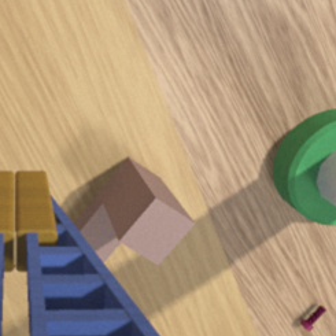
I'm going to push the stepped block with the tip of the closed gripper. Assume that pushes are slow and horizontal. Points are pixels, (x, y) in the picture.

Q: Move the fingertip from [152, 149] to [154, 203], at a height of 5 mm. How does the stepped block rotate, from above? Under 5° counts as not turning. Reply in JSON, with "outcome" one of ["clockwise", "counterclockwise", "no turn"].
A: {"outcome": "clockwise"}

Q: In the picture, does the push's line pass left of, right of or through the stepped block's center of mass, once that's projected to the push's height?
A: Right of it

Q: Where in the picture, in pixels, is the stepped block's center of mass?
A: [130, 212]

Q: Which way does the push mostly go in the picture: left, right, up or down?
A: down
